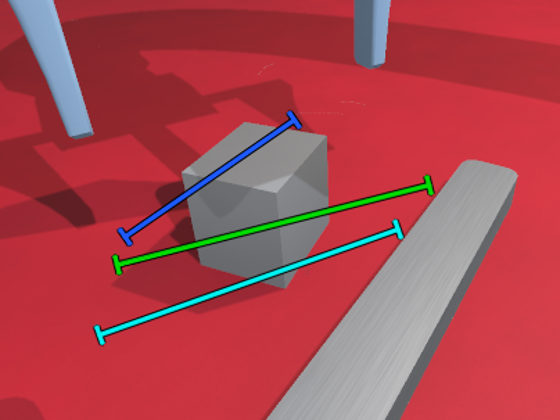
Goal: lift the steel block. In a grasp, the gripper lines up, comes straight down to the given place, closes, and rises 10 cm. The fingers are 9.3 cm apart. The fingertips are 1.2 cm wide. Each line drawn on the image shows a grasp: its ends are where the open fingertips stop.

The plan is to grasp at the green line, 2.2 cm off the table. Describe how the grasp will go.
It slips out as the fingers close.
